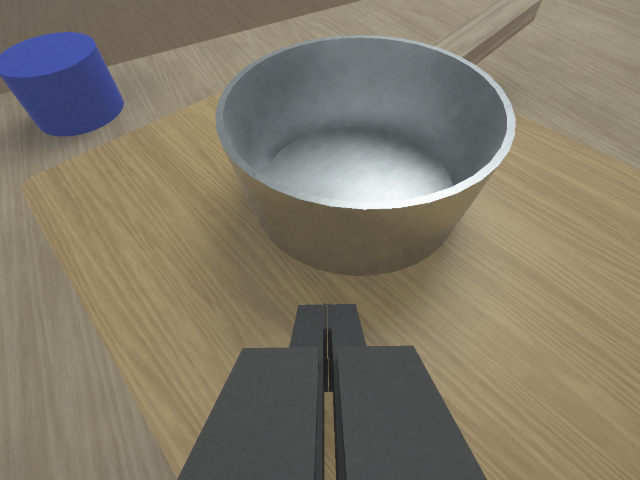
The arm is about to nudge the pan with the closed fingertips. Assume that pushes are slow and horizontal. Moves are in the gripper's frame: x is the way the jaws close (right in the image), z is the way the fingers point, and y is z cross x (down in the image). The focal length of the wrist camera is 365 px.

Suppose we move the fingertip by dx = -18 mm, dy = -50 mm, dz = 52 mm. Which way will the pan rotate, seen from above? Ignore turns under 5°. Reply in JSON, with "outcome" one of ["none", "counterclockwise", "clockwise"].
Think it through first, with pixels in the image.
The push goes from (327, 330) to (289, 195).
In the image, it goes mostly up.
The center of mass is at (366, 154). Projected to the push's height, it's at (366, 149).
The push's line passes left of the center of mass.
Pushing up, left of the center of mass, turns it clockwise.
Answer: {"outcome": "clockwise"}

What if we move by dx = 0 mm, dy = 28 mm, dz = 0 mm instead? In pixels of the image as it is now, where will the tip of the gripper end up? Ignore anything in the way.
(328, 398)
